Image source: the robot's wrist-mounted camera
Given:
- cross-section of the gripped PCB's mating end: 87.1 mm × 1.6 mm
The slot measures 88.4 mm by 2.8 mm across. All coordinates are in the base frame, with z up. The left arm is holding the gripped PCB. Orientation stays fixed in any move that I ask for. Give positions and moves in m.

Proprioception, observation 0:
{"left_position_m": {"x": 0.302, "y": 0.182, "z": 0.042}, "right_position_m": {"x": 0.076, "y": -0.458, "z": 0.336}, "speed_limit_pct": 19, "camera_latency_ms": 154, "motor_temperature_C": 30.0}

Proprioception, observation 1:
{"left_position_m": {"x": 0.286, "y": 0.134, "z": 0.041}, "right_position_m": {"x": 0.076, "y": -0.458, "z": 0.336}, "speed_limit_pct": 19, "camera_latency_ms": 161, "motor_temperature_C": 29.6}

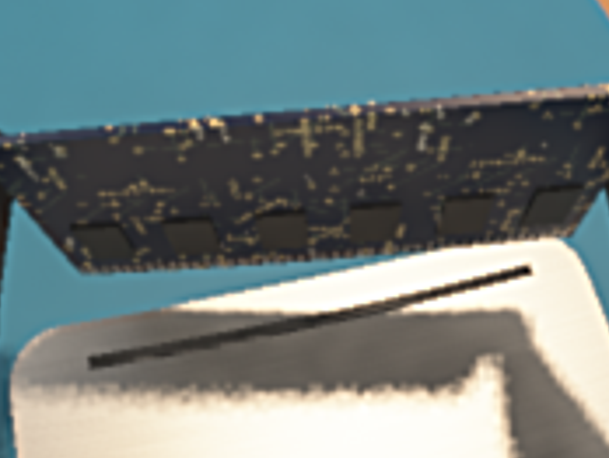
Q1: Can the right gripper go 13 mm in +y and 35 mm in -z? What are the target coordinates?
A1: {"x": 0.076, "y": -0.445, "z": 0.301}
